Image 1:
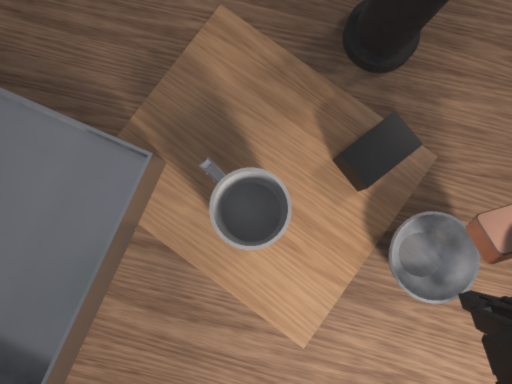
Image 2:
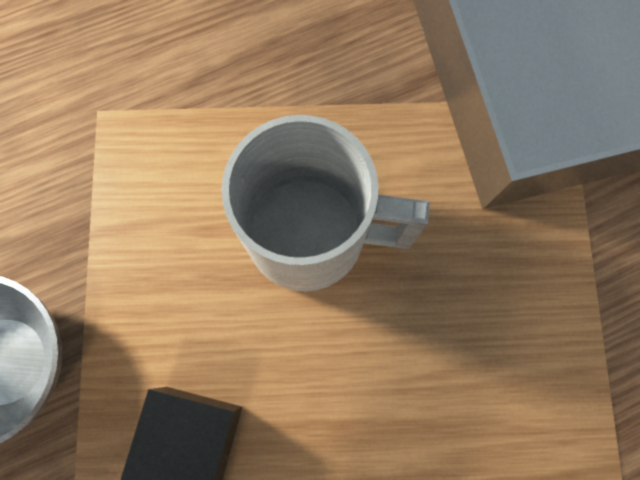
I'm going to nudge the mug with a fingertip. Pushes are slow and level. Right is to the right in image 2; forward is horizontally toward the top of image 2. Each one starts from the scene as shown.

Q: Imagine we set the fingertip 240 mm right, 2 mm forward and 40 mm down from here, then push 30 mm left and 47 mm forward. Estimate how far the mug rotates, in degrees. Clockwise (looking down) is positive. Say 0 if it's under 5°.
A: 33

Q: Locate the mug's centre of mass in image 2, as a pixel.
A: (313, 218)

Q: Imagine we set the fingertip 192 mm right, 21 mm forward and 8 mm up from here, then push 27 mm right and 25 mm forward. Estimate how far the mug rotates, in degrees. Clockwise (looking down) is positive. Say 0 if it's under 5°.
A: 0

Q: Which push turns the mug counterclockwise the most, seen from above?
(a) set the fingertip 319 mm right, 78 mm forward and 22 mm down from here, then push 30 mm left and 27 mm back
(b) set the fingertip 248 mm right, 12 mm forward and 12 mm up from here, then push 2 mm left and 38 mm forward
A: (b)
